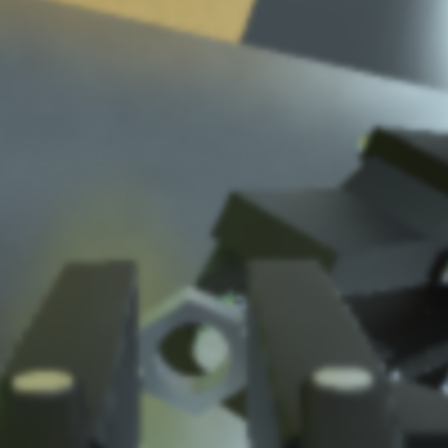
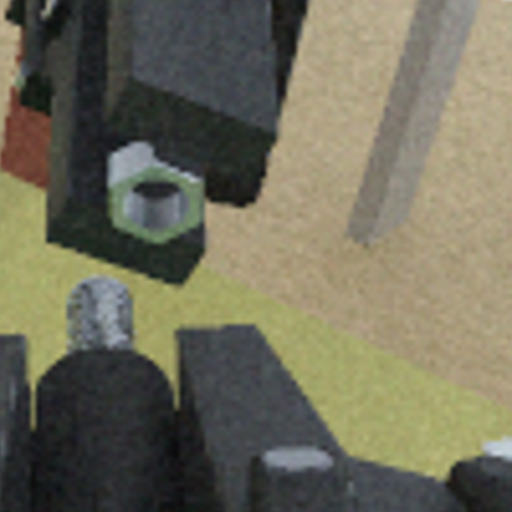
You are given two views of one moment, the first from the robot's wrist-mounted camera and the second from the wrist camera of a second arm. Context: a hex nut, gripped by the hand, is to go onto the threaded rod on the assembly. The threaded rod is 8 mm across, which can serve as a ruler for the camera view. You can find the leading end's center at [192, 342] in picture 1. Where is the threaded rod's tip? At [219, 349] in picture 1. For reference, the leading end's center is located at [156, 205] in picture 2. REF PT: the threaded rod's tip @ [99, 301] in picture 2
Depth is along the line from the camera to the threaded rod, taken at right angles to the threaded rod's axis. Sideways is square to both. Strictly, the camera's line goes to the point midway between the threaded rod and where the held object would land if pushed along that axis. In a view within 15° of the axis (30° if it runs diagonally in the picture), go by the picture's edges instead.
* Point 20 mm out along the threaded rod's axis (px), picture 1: [203, 392]
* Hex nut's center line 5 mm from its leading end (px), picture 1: [192, 354]
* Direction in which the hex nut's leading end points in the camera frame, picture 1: [-0.03, -0.30, 0.95]
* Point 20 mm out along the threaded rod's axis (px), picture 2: [96, 213]
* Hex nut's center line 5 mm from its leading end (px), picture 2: [156, 182]
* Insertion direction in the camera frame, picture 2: [0.04, 0.65, -0.76]
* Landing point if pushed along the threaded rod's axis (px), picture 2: [168, 326]
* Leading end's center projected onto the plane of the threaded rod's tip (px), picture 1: [217, 288]

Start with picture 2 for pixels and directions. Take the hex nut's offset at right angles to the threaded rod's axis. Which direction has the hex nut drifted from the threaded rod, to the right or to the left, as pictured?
It has drifted to the right.

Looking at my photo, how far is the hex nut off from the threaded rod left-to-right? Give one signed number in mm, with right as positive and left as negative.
+8 mm

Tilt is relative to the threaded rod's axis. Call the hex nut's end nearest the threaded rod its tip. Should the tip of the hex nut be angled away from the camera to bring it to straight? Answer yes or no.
no

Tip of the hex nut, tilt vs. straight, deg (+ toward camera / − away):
-7°

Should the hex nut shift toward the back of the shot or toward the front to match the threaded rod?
Toward the front

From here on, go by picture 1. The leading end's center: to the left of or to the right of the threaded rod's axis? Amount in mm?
4 mm left
